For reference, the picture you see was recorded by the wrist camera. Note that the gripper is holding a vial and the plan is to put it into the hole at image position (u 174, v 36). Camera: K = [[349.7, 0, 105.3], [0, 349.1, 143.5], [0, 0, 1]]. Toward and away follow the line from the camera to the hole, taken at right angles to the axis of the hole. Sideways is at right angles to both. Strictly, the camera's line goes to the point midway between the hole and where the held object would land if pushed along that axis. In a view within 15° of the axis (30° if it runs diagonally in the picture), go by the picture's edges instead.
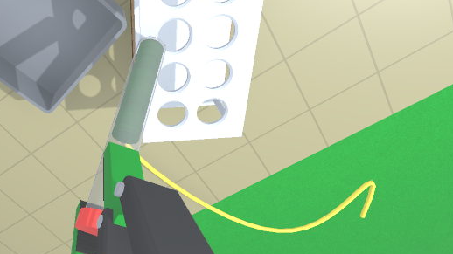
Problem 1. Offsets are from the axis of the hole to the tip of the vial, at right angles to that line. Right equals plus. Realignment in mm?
12.9 mm
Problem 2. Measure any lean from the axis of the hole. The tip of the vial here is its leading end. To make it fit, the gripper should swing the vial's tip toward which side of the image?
Left
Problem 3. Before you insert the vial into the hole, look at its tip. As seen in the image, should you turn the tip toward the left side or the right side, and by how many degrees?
The left side, 29 degrees
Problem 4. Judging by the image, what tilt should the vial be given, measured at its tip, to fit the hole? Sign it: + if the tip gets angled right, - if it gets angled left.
-29°
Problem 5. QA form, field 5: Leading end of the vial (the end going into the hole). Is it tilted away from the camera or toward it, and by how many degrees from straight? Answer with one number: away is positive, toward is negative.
-21°
